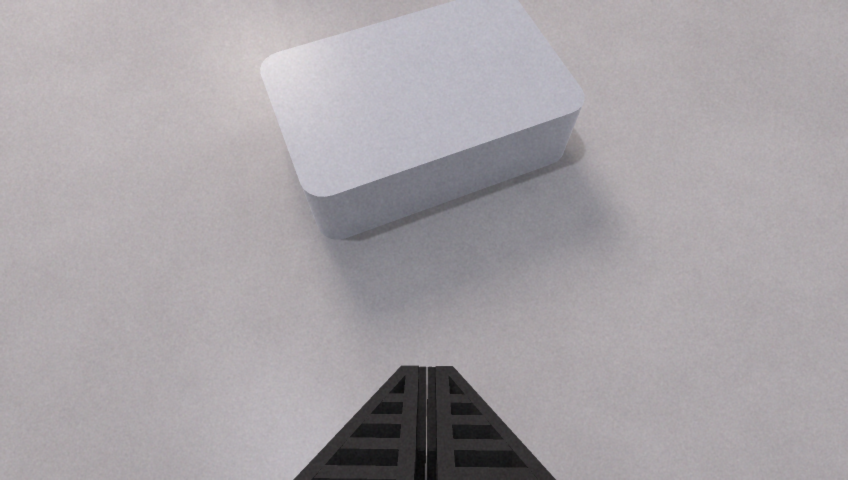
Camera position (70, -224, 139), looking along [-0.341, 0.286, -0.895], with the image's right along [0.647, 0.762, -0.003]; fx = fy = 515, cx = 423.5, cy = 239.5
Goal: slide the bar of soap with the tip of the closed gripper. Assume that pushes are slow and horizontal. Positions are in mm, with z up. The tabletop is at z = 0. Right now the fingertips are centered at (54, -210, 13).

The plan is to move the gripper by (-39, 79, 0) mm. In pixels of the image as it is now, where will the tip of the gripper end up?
(540, 123)

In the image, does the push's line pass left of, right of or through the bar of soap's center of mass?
Right of it

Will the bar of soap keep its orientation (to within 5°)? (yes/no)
no

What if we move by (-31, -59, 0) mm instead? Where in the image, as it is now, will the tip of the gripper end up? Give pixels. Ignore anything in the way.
(141, 459)

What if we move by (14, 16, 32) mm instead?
(542, 363)

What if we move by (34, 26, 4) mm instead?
(614, 431)
